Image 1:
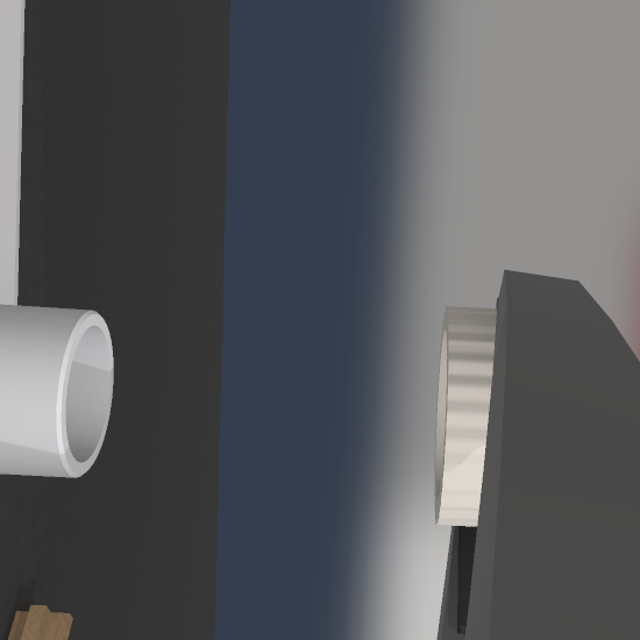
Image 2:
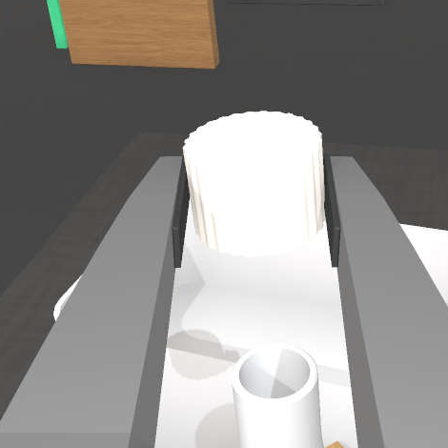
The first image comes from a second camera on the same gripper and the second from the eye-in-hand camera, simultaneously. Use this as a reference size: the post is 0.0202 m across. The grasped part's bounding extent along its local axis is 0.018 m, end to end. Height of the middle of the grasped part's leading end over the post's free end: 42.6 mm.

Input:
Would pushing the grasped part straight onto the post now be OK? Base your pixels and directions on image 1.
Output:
Yes. It's lined up and straight, so push it straight on.
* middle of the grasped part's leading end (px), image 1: [441, 414]
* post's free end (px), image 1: [89, 393]
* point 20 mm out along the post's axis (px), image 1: [256, 403]
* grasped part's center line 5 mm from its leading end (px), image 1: [481, 415]
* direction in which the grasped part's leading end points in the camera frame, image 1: [-1.00, -0.05, -0.08]
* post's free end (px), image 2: [274, 372]
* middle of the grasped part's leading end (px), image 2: [260, 218]
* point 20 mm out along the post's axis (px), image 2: [268, 304]
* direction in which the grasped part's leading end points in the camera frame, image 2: [0.08, 0.87, 0.49]
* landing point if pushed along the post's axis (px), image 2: [274, 372]
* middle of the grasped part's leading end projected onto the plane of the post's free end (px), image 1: [89, 393]
